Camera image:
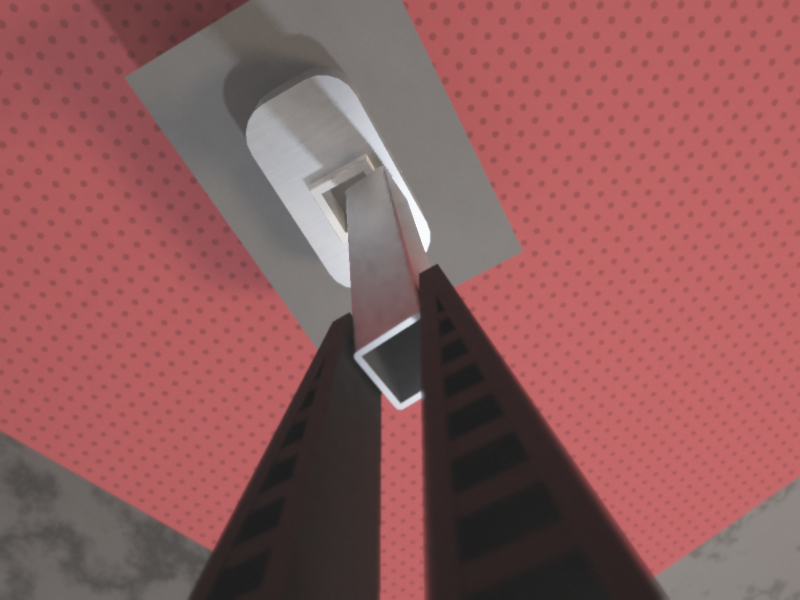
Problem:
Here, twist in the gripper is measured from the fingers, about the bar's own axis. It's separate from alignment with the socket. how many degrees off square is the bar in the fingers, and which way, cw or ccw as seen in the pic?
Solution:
3° ccw

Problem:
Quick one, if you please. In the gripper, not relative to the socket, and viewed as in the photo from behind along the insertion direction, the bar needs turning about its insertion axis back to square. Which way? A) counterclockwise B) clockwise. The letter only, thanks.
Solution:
B

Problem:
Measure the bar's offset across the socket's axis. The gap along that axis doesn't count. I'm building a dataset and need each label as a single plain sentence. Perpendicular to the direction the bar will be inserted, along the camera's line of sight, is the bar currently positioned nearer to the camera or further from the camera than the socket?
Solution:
It is positioned nearer to the camera.

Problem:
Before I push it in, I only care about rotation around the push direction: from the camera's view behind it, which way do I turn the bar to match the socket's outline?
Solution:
Clockwise

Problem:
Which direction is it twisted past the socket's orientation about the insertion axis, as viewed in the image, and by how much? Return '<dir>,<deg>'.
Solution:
counterclockwise,6

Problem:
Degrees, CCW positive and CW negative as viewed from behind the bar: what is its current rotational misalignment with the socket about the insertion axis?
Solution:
6°

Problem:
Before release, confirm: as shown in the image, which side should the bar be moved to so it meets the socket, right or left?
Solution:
Left

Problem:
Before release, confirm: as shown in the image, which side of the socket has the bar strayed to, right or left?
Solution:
Right

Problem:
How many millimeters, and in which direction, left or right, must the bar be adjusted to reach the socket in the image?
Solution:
7.6 mm, left
